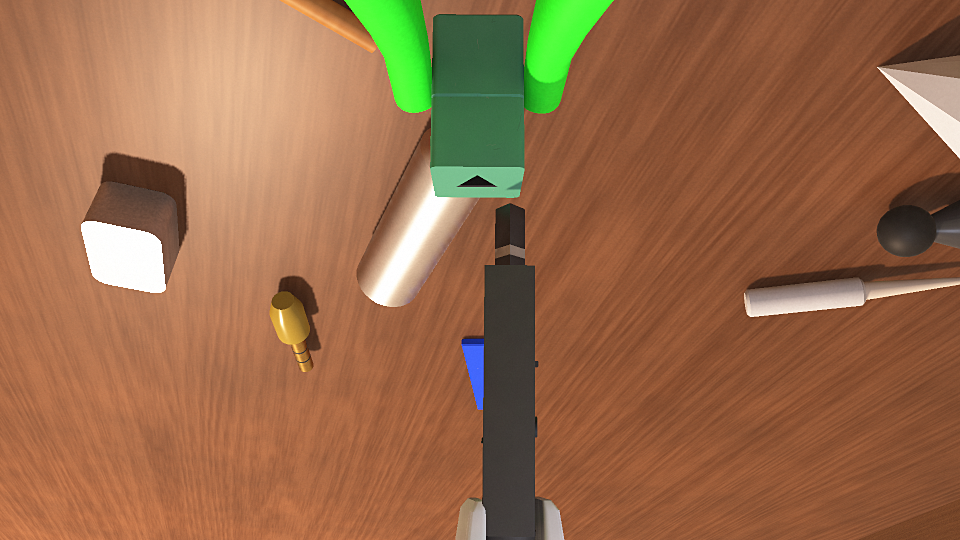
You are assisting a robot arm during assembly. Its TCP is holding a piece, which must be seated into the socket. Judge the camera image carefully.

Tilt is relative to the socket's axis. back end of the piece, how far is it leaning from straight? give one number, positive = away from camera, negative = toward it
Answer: +3°
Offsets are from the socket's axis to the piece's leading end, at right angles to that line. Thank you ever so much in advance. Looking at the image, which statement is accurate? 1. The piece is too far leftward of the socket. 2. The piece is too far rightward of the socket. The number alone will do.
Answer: 2
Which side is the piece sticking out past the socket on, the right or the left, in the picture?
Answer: right
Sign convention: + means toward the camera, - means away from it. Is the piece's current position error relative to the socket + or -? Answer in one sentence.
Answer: The error is -.
